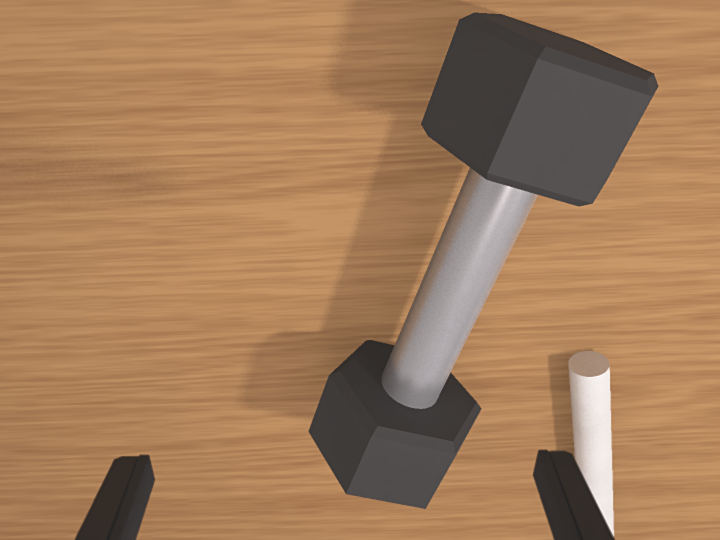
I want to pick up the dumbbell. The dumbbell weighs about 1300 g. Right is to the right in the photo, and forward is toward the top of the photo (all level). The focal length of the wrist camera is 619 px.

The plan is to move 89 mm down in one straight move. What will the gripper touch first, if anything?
The dumbbell

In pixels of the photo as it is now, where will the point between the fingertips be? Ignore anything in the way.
(344, 256)

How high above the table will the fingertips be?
35 mm

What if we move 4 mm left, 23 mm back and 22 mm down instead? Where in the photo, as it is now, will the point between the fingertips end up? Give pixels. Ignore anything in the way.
(332, 457)

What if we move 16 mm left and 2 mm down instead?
(270, 457)

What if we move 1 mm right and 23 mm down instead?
(348, 391)
